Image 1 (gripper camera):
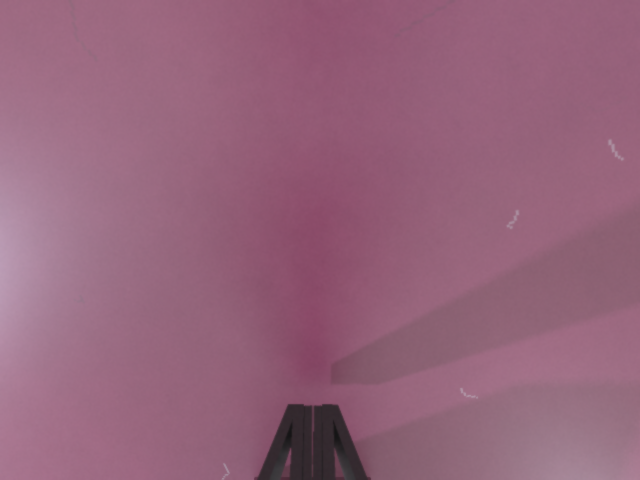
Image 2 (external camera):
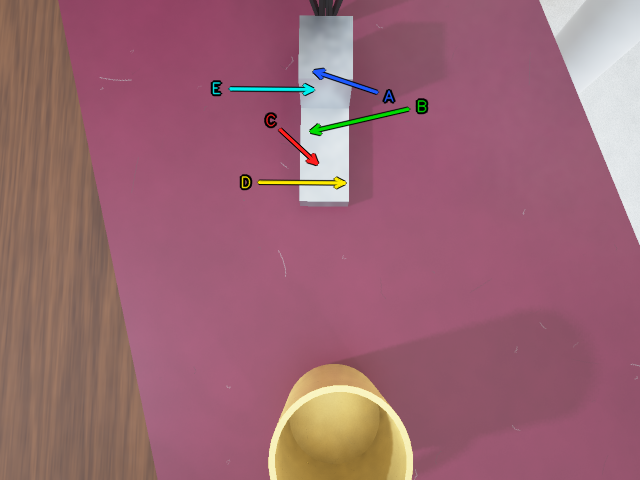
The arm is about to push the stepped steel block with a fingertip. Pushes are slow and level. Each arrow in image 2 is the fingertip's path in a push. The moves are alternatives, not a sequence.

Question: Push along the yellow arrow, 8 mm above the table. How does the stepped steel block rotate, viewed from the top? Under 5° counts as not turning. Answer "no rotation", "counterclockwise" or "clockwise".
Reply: counterclockwise

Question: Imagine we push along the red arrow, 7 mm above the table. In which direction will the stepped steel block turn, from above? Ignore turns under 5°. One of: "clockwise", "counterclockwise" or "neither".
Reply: counterclockwise
